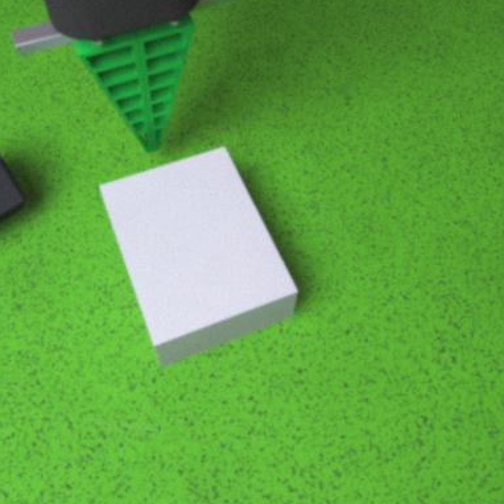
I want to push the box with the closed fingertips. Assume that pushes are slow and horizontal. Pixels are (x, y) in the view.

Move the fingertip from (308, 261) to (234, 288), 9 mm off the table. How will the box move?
It slides, and turns clockwise by about 20° (seen from above).
